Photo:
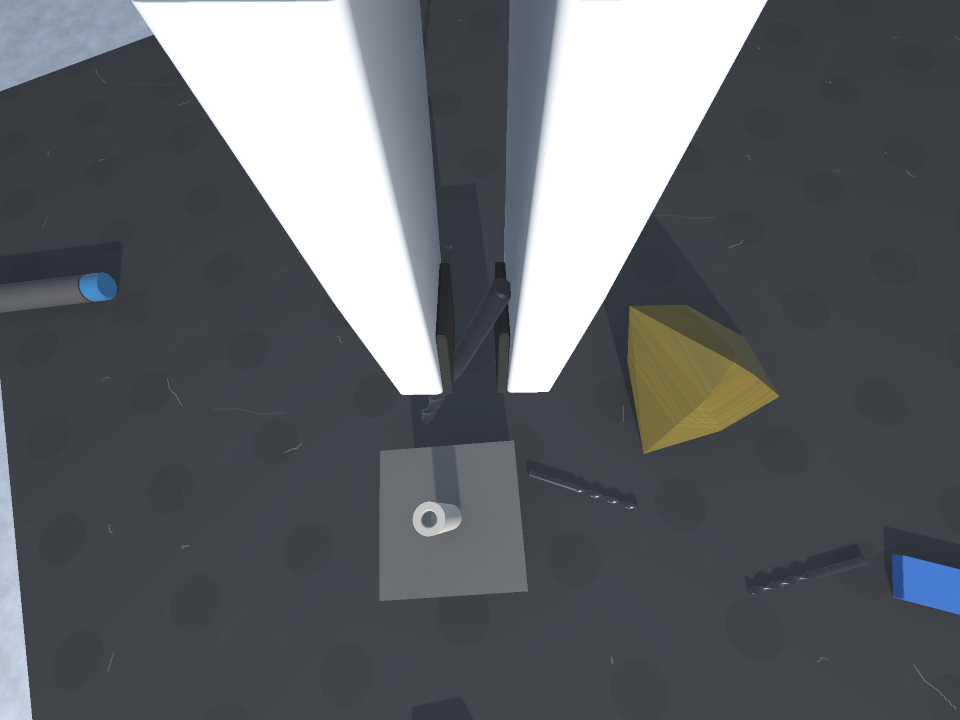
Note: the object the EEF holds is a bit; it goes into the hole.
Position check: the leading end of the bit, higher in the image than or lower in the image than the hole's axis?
Higher
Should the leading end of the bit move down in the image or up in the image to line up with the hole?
Down
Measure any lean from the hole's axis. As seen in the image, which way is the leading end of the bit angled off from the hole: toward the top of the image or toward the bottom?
bottom
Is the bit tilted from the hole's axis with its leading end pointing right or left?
Left
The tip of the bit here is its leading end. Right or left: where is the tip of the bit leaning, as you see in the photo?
left
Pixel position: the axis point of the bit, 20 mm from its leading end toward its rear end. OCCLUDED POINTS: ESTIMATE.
(446, 382)
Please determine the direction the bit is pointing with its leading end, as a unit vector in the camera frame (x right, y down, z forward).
[-0.30, 0.44, 0.84]
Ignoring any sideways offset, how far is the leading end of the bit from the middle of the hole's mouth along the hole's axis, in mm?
Hard to tell from nearly end-on: about 5 to 17 mm. A look from the side would help.
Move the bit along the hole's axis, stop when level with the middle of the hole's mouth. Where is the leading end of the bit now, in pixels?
(430, 424)
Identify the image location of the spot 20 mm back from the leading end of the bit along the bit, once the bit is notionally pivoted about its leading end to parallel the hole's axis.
(404, 396)
